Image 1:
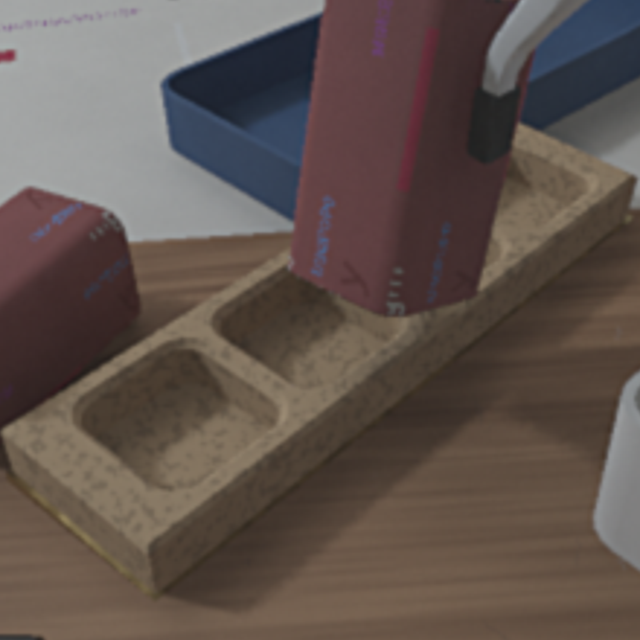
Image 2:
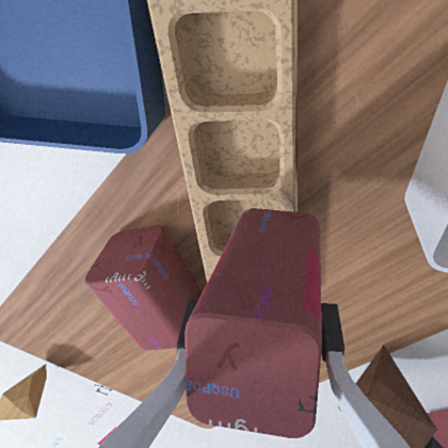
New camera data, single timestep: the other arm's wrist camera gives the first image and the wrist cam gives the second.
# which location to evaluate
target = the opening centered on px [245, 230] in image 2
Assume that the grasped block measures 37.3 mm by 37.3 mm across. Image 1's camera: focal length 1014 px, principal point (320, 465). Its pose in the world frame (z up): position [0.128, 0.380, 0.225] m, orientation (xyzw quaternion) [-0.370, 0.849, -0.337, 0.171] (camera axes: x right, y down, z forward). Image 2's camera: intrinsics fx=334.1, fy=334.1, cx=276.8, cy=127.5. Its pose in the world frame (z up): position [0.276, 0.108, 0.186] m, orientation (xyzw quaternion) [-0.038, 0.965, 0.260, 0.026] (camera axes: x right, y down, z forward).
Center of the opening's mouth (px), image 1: (310, 320)
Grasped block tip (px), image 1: (382, 282)
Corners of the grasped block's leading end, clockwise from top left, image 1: (280, 268), (376, 249), (483, 296), (390, 321)
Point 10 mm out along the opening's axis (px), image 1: (310, 289)
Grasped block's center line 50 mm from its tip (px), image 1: (422, 68)
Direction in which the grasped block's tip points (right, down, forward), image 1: [-0.15, 0.86, 0.50]
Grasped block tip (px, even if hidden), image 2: (278, 246)
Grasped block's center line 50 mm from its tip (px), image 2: (260, 330)
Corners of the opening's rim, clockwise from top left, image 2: (204, 203), (281, 201), (282, 253), (214, 255)
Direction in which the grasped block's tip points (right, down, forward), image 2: [0.12, -0.20, 0.97]
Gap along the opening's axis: 18 mm
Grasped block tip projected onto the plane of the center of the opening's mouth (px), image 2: (278, 219)
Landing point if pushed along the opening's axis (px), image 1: (378, 336)
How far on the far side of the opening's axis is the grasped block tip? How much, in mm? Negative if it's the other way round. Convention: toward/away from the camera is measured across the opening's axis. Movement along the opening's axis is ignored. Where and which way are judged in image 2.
-9
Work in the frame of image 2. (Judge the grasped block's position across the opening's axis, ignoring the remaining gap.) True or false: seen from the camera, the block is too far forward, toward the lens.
True
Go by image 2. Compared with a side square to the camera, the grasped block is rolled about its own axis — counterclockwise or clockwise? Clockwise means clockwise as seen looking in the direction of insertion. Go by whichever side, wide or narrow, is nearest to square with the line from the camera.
Counterclockwise
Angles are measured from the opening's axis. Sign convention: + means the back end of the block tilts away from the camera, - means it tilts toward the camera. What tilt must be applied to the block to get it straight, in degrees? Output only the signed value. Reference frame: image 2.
+18.1
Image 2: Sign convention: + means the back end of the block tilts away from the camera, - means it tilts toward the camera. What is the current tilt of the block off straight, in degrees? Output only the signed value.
-18.1
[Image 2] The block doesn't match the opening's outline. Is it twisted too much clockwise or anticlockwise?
clockwise
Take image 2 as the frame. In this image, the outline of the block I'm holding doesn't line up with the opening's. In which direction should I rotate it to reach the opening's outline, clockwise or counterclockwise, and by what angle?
Counterclockwise, 3.1°.
